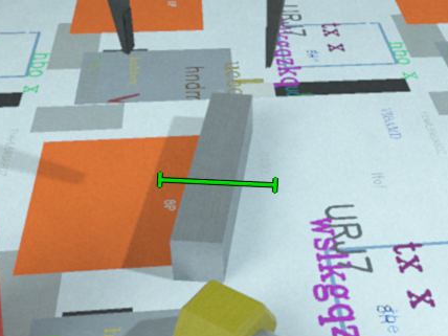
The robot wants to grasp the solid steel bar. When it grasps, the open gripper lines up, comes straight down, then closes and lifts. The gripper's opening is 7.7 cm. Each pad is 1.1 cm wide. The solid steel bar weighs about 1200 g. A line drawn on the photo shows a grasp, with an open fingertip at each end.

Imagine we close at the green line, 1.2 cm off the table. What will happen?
It's held firmly, and lifts cleanly.
